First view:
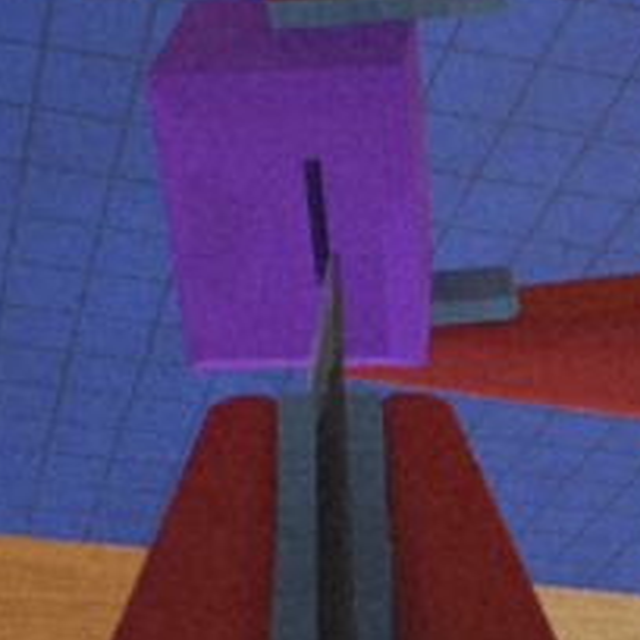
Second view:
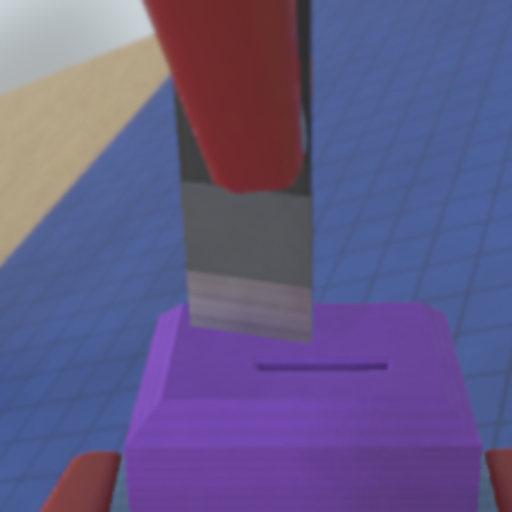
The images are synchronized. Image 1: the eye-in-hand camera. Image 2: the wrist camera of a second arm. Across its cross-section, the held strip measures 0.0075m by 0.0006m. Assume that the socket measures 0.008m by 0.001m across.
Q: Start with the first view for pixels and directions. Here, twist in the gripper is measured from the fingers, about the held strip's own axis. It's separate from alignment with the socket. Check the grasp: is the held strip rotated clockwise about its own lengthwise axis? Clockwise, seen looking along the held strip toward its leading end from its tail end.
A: yes
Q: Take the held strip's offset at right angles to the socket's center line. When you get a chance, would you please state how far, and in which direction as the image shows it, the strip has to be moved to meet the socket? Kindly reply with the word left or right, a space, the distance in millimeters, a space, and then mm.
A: left 1.4 mm
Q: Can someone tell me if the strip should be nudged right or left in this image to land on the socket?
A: It should be nudged left.
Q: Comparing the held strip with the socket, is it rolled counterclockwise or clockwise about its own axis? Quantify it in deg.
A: 15 degrees clockwise
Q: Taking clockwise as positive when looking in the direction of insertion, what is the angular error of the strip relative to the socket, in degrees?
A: 15°
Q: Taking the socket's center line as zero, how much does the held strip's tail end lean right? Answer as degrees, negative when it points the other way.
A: +7
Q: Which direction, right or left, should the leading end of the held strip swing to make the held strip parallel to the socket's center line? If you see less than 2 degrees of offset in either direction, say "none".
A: right
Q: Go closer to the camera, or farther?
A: Closer.
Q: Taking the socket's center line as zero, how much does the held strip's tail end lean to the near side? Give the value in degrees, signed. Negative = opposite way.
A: +2
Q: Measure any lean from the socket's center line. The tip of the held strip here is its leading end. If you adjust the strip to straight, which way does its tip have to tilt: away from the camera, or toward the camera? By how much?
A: Toward the camera, 2 degrees
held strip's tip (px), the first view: (323, 307)
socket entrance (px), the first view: (316, 222)
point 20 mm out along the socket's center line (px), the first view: (268, 434)
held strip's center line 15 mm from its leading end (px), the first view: (328, 474)
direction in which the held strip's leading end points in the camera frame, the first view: [-0.02, -0.36, 0.93]
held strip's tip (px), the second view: (251, 332)
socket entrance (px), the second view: (323, 363)
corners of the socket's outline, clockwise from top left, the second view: (258, 359), (387, 358), (389, 367), (257, 368)
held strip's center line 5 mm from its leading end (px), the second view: (248, 262)
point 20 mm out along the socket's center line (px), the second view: (324, 42)
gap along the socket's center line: 2.4 mm
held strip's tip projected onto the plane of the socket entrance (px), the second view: (252, 366)
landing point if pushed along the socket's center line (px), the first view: (328, 285)
